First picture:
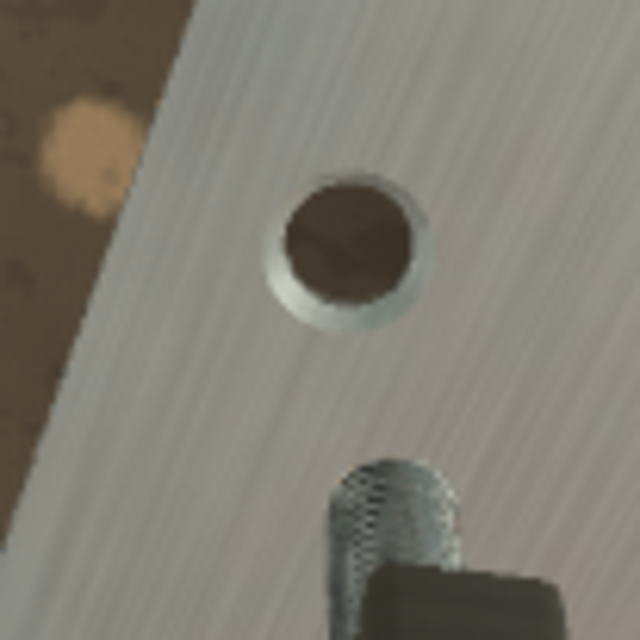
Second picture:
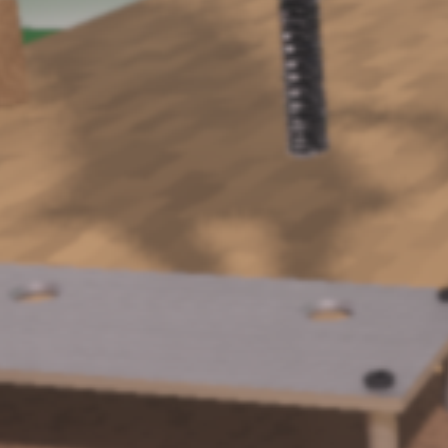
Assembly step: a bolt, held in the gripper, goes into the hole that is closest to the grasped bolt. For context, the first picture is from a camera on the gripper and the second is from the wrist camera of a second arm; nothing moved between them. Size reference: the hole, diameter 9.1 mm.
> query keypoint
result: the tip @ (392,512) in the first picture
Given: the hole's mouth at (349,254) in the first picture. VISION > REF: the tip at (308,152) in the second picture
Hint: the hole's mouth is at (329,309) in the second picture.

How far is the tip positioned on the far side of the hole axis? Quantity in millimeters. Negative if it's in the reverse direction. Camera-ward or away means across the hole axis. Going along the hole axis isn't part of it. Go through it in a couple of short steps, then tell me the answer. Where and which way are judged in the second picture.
The second picture: tip at (308,152), hole at (329,309)
The first picture: tip at (392,512), hole at (349,254)
Let g be the gap along the axis, d the offset away from the second picture's camera, and s the offset to the right in the second picture
s ≈ -1.9 mm
In the second picture it looks 28.9 mm out along the axis: 0.94 g + 0.33 d = 28.9
In the first picture it looks 2.2 mm across the axis (right is positive): -1.0 d + 0.05 s = 2.2
Solving: g = 31.6 mm, d = -2.3 mm
Answer: -2.3
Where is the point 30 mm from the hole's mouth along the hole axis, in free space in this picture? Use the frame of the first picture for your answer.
(355,471)
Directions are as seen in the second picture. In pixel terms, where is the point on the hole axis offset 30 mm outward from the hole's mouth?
(319,156)
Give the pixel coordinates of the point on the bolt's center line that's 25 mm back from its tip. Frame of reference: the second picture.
(299,15)
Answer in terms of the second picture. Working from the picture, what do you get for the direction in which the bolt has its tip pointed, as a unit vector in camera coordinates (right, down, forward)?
[0.04, 0.93, 0.35]
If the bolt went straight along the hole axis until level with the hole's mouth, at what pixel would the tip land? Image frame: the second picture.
(319,314)
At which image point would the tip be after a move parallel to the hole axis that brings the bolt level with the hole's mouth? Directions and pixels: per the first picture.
(380,280)
